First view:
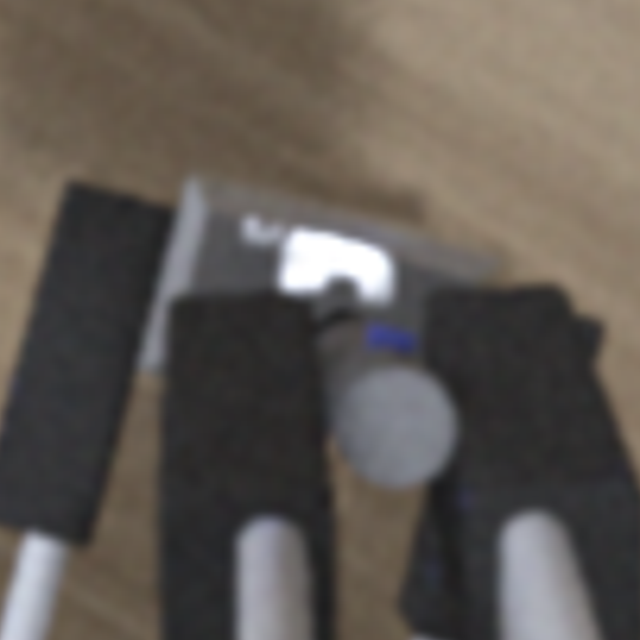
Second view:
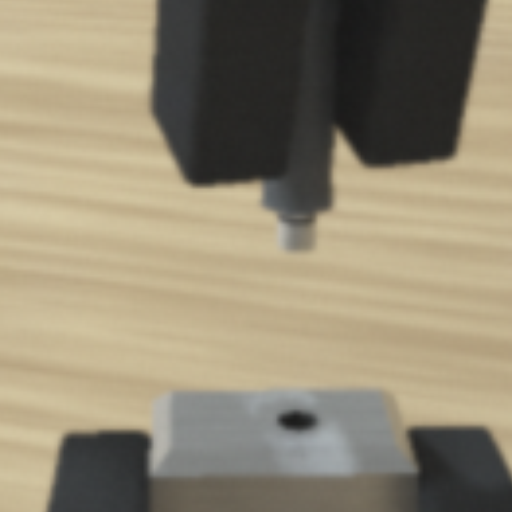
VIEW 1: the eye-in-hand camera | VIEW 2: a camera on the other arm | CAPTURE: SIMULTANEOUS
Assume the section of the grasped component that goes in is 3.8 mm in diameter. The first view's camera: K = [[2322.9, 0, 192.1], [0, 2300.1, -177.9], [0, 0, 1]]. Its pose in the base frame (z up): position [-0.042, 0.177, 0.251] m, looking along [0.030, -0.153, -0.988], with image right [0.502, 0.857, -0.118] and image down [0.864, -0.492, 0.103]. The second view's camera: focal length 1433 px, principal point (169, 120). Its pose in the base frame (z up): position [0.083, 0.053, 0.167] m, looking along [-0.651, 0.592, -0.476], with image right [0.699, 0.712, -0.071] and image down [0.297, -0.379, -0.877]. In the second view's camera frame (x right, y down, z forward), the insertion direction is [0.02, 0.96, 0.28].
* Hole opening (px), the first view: (342, 334)
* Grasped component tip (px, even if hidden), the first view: (353, 366)
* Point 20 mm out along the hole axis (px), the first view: (355, 370)
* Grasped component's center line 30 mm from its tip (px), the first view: (390, 419)
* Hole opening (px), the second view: (297, 420)
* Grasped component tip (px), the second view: (296, 246)
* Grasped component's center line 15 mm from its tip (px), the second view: (298, 100)
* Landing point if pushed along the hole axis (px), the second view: (295, 420)
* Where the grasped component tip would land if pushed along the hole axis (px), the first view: (340, 332)
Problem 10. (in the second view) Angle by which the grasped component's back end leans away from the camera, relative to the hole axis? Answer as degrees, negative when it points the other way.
2
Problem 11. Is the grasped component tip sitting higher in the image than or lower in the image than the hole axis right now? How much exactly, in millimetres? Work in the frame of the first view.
Higher, 0.2 mm
